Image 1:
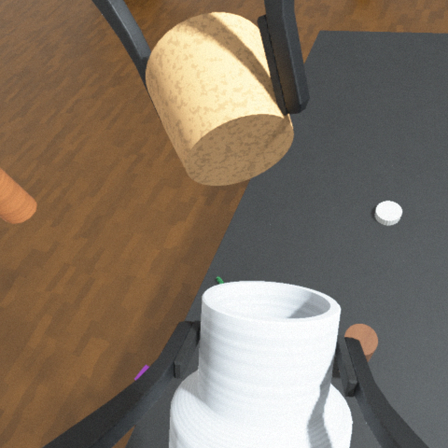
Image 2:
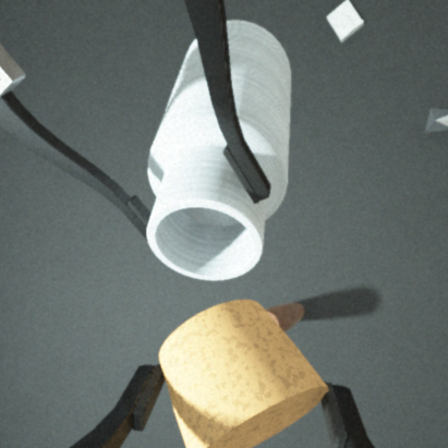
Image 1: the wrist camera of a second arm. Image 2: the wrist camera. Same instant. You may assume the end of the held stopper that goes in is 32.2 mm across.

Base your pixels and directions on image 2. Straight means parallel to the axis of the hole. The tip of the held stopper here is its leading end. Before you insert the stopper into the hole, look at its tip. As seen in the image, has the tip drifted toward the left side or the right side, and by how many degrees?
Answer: The left side, 33 degrees
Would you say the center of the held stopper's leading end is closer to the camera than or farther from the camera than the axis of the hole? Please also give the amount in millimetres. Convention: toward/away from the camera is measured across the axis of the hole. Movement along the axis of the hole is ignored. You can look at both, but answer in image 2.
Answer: 8.8 mm closer
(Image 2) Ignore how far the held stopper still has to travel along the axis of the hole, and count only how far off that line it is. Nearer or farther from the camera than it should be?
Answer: nearer
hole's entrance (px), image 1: [271, 297]
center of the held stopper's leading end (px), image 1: [240, 154]
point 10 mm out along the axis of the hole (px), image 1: [274, 262]
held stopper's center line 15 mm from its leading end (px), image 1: [222, 106]
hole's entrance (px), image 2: [204, 245]
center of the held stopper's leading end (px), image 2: [213, 336]
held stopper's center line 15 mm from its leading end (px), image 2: [240, 387]
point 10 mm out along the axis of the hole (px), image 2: [199, 268]
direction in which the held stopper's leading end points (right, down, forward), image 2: [-0.45, -0.75, 0.48]
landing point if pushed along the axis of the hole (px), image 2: [229, 230]
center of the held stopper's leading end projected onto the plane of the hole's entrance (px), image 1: [231, 295]
